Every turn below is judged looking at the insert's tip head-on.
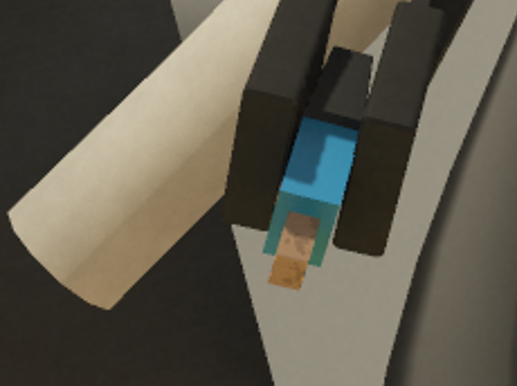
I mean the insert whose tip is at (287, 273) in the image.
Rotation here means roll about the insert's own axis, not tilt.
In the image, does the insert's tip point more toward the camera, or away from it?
toward
